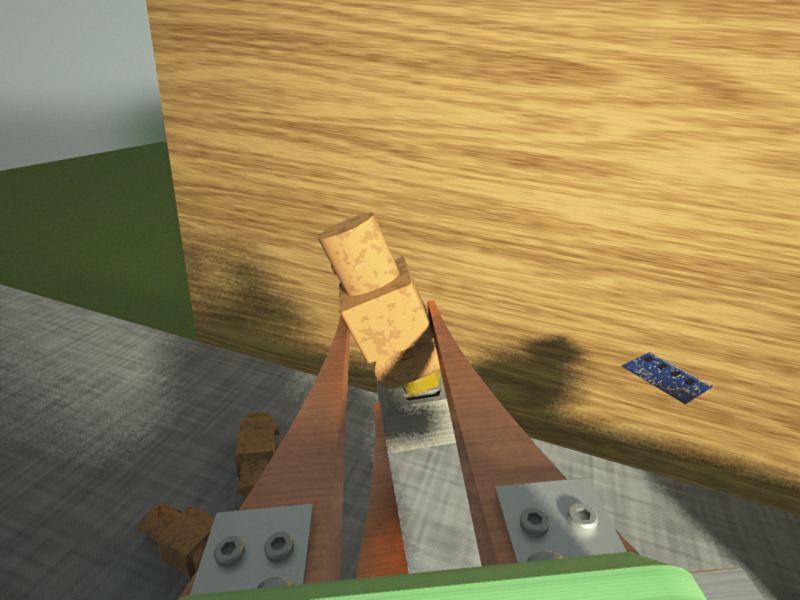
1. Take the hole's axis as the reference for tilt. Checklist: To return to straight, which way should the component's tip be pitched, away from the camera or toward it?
The tip should be pitched 2° toward the camera.
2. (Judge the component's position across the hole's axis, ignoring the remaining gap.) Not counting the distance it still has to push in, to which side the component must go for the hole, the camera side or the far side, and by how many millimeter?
To the far side, 4.9 mm.
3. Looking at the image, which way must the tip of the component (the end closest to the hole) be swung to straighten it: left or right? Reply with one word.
left
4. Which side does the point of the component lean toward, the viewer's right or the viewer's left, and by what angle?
The viewer's right, 18°
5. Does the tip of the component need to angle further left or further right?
Further left
